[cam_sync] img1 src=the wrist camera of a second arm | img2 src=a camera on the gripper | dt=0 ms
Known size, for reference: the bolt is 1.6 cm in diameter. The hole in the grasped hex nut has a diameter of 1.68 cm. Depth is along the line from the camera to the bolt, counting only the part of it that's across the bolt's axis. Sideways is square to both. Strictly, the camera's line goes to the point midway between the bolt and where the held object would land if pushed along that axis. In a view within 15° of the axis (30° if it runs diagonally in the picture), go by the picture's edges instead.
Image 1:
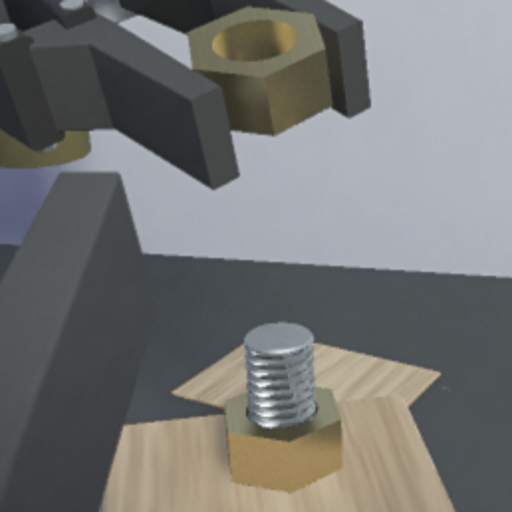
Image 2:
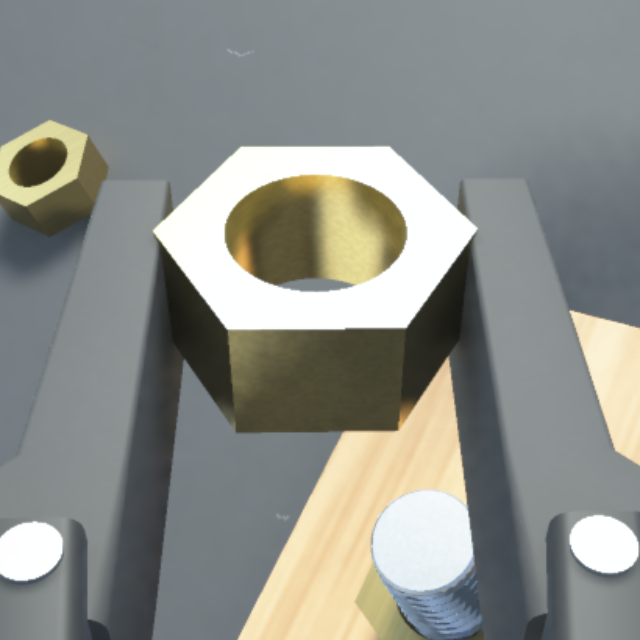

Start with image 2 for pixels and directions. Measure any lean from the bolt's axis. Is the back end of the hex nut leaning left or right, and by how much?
Right, 19.0°

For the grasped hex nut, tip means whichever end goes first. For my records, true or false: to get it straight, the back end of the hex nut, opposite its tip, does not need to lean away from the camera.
True

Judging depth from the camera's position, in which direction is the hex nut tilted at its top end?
Away from the camera's position
